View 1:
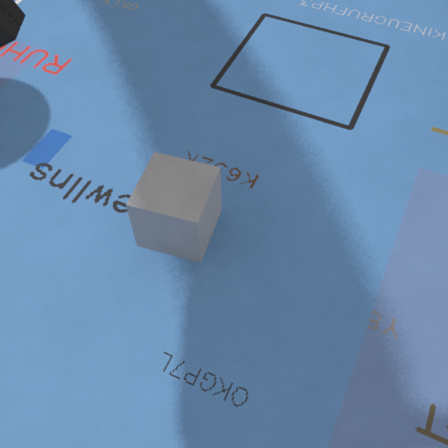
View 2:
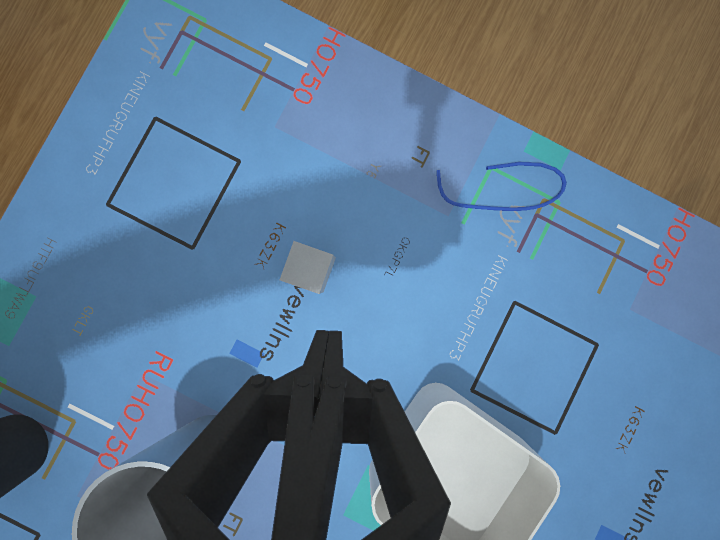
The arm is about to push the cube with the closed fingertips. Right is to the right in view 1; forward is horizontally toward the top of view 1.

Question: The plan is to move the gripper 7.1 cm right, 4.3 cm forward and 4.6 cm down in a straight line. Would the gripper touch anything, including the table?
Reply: No
